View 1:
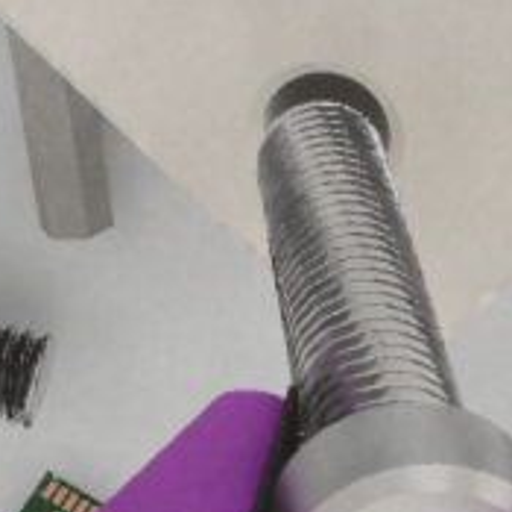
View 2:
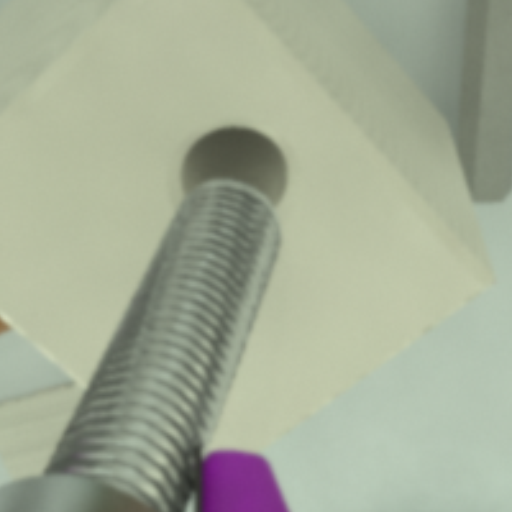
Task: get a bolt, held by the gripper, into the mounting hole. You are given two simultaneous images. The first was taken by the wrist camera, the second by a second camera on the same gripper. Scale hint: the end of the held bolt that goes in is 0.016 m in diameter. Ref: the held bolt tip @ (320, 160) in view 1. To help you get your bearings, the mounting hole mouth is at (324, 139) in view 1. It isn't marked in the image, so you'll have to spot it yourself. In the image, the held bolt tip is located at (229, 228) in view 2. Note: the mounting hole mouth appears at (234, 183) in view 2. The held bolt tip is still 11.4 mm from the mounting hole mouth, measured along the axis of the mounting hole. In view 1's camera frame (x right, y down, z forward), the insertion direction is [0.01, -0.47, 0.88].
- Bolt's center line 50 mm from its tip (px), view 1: (366, 356)
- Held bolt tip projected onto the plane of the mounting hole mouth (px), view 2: (228, 191)
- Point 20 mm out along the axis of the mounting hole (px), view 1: (305, 197)
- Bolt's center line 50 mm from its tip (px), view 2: (150, 410)
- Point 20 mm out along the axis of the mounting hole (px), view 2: (236, 249)
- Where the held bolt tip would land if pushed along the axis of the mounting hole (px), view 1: (330, 129)
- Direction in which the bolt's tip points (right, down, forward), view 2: [0.20, -0.58, 0.79]
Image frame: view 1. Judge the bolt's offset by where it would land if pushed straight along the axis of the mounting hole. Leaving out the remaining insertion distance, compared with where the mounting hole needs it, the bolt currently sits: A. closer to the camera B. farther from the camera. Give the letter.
A
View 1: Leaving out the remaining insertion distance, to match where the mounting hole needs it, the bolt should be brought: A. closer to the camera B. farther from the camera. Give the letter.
B
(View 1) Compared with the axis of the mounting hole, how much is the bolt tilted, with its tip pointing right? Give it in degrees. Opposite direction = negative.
-12
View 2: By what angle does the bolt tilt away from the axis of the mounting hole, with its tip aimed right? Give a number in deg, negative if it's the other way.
11
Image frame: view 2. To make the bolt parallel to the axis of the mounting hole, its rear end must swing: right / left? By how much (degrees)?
Right, 11°
